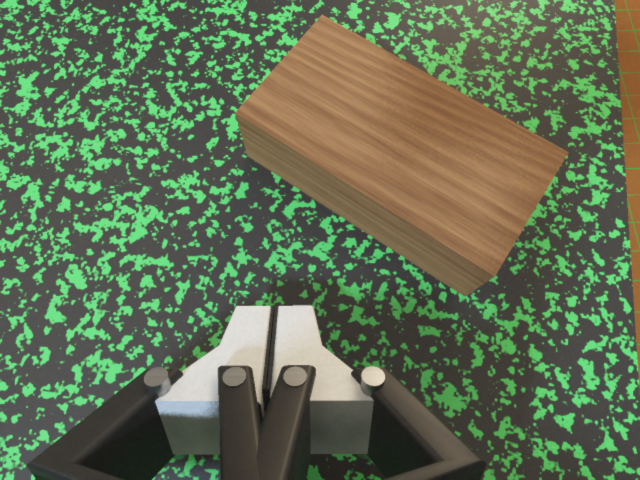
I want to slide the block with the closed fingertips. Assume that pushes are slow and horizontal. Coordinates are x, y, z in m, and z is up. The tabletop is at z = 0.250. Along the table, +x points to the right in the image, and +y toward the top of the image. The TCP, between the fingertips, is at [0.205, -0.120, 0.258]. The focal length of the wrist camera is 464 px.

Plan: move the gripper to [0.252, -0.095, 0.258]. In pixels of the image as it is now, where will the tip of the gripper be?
[458, 240]

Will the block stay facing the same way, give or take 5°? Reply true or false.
false

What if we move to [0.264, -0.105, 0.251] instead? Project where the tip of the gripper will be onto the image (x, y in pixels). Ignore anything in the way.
[494, 281]

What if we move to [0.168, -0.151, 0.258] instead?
[108, 472]

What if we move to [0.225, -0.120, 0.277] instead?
[363, 322]
